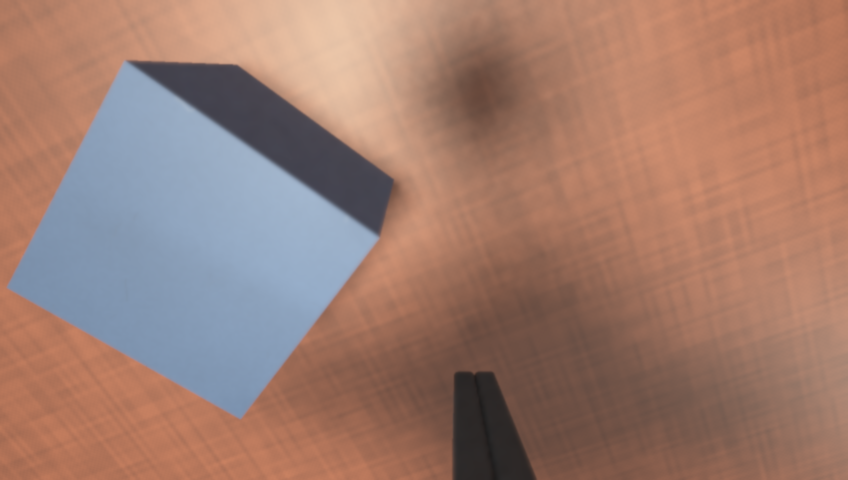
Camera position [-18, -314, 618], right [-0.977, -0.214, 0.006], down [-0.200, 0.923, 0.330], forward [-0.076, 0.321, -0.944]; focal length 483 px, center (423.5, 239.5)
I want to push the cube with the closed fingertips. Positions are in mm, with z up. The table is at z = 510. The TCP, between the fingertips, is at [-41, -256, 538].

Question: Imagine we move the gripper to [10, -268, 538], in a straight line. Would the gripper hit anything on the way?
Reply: Yes

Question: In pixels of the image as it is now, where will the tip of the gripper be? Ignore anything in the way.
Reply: [215, 294]
